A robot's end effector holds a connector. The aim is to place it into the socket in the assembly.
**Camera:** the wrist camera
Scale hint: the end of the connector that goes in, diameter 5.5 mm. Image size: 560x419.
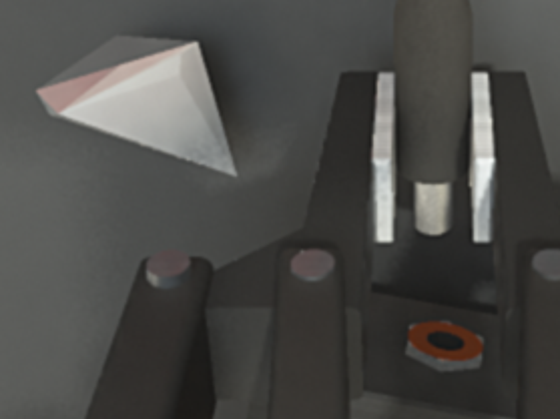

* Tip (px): x=433, y=227
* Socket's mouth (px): x=445, y=341
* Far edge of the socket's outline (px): x=446, y=332
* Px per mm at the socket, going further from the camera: 3.2
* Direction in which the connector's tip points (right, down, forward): [0.00, 0.87, 0.50]
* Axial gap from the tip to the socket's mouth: 17.3 mm
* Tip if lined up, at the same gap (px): x=466, y=234
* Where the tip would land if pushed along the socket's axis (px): x=413, y=334
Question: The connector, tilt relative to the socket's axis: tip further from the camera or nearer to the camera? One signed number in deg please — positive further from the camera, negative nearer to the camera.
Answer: 15
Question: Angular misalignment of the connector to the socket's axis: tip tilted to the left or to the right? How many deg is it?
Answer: Right, 8°
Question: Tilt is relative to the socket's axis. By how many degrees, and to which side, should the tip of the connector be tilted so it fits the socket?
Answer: 8° to the left
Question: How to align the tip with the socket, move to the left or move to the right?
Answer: Right
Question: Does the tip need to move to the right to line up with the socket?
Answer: Yes
